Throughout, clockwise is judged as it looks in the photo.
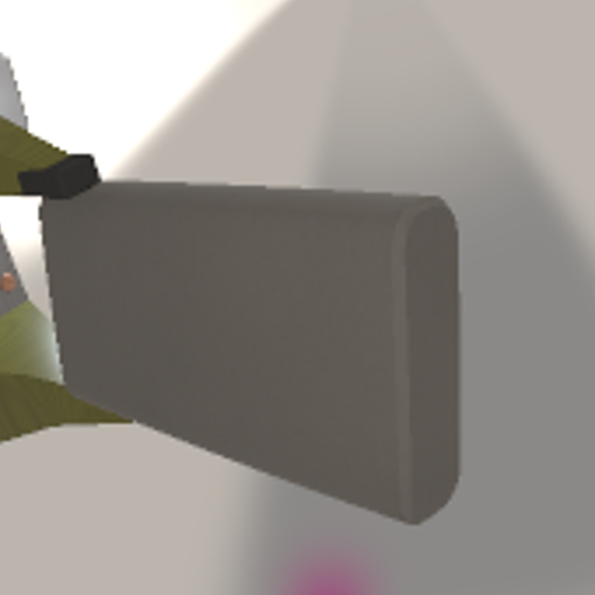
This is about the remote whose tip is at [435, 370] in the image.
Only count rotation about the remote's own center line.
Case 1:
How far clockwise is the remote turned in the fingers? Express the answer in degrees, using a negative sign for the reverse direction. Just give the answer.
+15
